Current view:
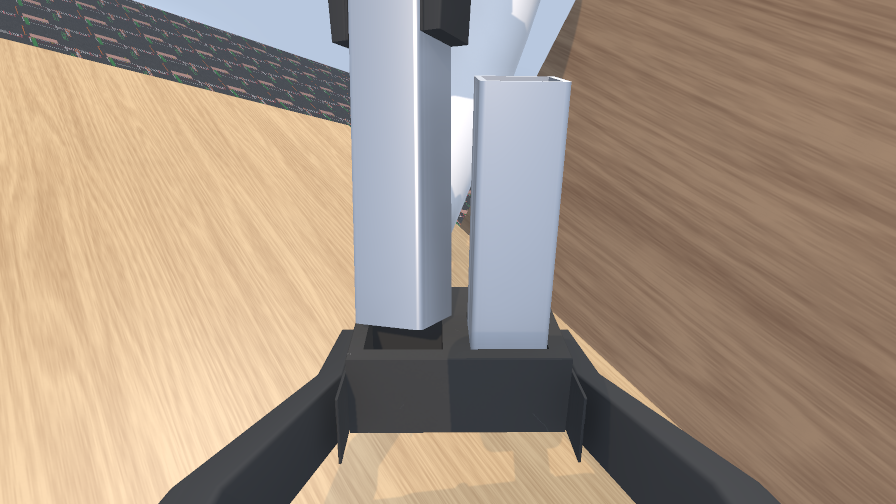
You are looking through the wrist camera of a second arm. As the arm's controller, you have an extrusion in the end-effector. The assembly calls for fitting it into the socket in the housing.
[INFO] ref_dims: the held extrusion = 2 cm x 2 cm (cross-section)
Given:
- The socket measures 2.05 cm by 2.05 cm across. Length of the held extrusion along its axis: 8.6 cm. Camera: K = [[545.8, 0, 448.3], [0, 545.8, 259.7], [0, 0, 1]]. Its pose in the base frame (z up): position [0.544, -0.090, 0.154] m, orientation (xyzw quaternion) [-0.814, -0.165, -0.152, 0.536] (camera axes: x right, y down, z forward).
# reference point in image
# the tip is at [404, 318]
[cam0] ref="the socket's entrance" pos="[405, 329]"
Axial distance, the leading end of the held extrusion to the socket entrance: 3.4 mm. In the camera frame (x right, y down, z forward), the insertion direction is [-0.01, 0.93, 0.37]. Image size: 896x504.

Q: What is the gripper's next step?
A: Tilt the extrusion's back end 15 degrees to the near side, pivoting on its tip. Roll it 25 degrees counterclockwise, as seen from its back end. Then guide it straight in.
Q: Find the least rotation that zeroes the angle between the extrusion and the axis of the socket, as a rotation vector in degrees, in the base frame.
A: [13, 2, 6]
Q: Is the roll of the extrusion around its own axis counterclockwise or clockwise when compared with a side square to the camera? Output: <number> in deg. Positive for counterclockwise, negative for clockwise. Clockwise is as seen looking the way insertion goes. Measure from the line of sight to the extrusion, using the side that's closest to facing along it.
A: -29
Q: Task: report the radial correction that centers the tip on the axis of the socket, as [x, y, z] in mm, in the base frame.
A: [0.0, 0.0, 0.0]
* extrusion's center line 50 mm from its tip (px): [402, 131]
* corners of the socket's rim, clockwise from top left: [371, 312], [441, 312], [442, 349], [363, 349]
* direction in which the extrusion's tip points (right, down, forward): [0.00, 0.99, 0.12]
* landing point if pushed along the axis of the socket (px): [405, 329]
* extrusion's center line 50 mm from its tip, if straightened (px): [401, 132]
